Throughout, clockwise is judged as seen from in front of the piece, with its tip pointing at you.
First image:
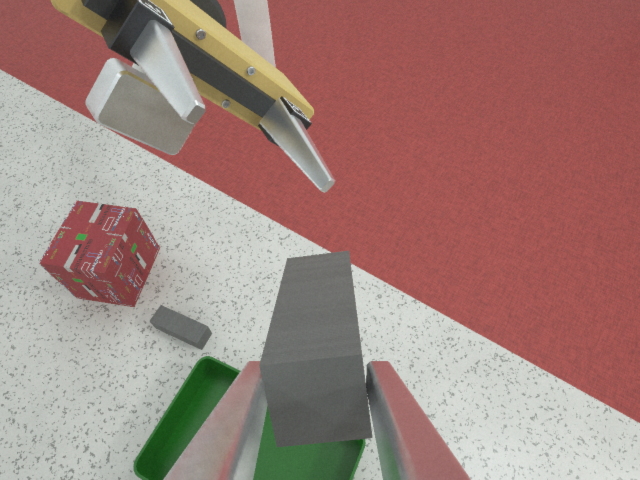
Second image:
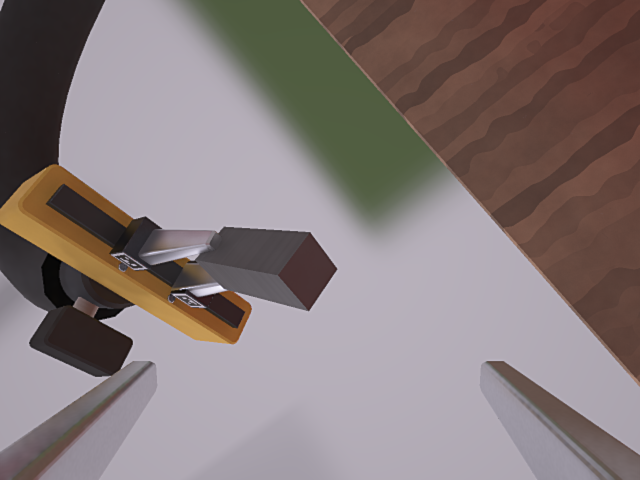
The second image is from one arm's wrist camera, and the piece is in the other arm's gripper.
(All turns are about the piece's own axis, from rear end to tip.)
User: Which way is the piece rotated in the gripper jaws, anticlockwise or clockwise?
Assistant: Clockwise
